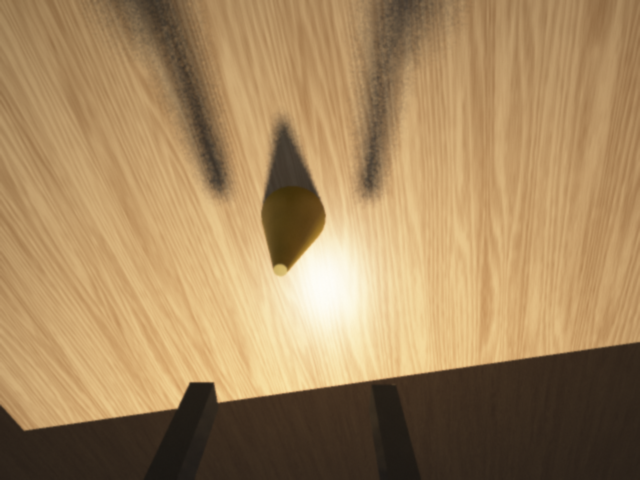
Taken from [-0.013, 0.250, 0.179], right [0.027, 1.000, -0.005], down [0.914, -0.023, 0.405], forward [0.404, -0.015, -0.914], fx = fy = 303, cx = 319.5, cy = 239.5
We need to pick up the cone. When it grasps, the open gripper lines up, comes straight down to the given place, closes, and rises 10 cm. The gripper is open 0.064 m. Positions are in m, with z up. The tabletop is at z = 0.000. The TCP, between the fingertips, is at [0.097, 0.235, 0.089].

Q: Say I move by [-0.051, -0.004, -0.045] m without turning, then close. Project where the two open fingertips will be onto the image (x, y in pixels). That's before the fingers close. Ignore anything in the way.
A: [219, 238] and [351, 240]

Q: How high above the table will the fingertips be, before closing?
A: 0.045 m

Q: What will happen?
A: It's held firmly, and lifts cleanly.
